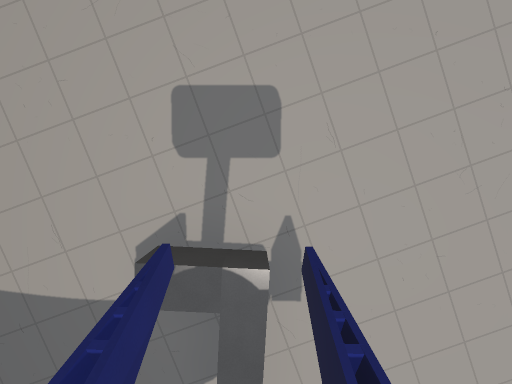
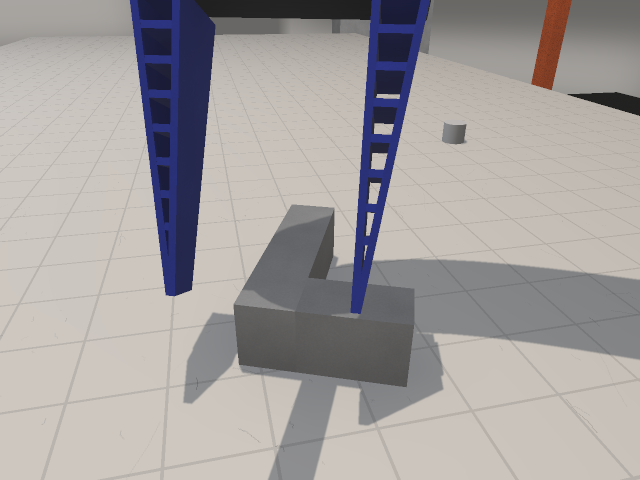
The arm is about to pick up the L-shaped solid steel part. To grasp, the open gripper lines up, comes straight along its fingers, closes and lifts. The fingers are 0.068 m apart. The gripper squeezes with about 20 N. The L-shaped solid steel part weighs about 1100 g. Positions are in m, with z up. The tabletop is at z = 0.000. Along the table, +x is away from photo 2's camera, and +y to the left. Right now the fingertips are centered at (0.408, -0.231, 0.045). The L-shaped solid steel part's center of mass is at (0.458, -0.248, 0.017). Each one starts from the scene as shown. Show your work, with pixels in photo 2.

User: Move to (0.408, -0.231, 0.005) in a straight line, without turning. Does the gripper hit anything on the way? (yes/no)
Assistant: Path of the gripper's tip: (265, 300) to (270, 377)
Height above the table: 0.045 m to 0.005 m
After 0.012 m, a finger hits the L-shaped solid steel part at (361, 319).
Answer: yes

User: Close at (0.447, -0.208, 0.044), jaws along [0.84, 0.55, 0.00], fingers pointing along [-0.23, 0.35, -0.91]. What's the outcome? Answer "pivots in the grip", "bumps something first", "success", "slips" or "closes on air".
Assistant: Open fingertips: (197, 227) and (256, 288)
Their height above the table: 0.044 m
Way in: clear.
Between the pads: nothing. They close 0.007 m short of it.
Answer: closes on air

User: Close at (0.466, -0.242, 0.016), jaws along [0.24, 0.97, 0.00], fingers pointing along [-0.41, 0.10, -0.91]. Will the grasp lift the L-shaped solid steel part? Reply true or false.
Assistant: Open fingertips: (239, 275) and (362, 292)
Their height above the table: 0.016 m
Way in: clear.
The fingers overlap it by 0.024 m from their tips.
Width at the pads: 0.027 m
Once gripped, the pads press on it head-on.
Weight: about 1100 g
Center of mass: (310, 290)
The pads can hold that.
Answer: true

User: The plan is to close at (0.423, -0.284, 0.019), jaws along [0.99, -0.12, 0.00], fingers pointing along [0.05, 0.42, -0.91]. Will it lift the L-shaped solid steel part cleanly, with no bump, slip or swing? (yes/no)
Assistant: Open fingertips: (388, 385) and (388, 288)
Their height above the table: 0.019 m
Way in: clear.
The fingers overlap it by 0.018 m from their tips.
Width at the pads: 0.027 m
Once gripped, the pads press on it head-on.
Weight: about 1100 g
Center of mass: (310, 290)
That's more twist than the pads can resist.
Answer: no

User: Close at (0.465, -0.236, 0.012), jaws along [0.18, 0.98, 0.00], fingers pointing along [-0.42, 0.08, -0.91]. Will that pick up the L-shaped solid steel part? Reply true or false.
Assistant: Open fingertips: (226, 284) and (351, 298)
Their height above the table: 0.012 m
Way in: clear.
The fingers overlap it by 0.028 m from their tips.
Width at the pads: 0.026 m
Once gripped, the pads press on it head-on.
Weight: about 1100 g
Center of mass: (310, 290)
The pads can hold that.
Answer: true

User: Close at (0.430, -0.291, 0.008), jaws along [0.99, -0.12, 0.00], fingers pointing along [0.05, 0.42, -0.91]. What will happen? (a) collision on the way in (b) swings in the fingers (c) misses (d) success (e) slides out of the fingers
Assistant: Open fingertips: (402, 394) and (398, 299)
Their height above the table: 0.008 m
Way in: clear.
The fingers overlap it by 0.025 m from their tips.
Width at the pads: 0.026 m
Once gripped, the pads press on it head-on.
Weight: about 1100 g
Center of mass: (310, 290)
That's more twist than the pads can resist.
Answer: b
